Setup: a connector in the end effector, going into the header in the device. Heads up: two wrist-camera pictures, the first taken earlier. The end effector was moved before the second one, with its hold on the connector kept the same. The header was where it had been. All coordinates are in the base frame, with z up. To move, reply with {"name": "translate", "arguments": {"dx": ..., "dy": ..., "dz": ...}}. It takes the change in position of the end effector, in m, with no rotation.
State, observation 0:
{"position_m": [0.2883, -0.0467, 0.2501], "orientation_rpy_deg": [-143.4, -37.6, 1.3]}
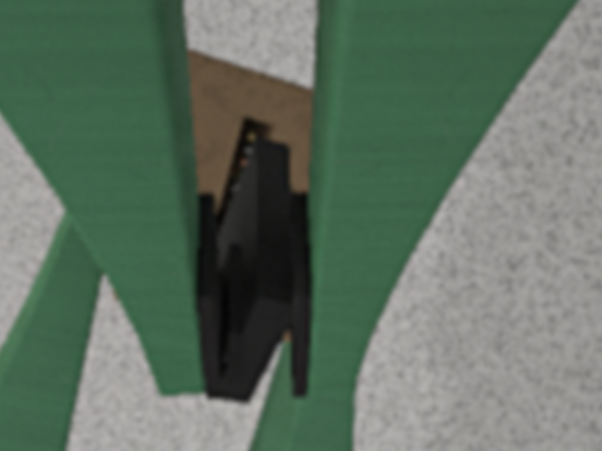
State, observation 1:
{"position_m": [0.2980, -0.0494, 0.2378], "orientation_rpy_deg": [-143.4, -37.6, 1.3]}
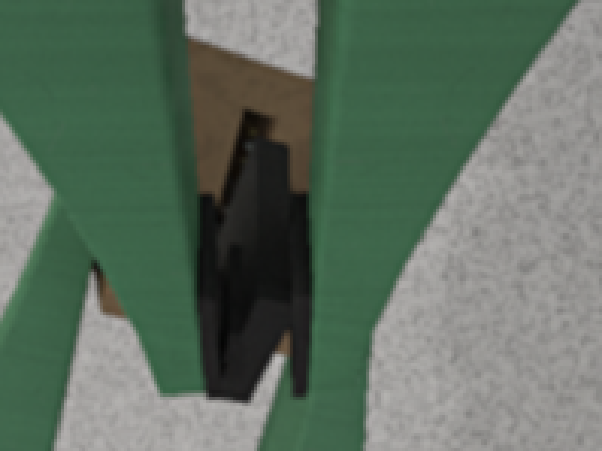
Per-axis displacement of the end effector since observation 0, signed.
[0.0097, -0.0027, -0.0123]
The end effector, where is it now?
[0.2980, -0.0494, 0.2378]
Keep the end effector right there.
{"name": "translate", "arguments": {"dx": 0.0000, "dy": 0.0000, "dz": 0.0000}}
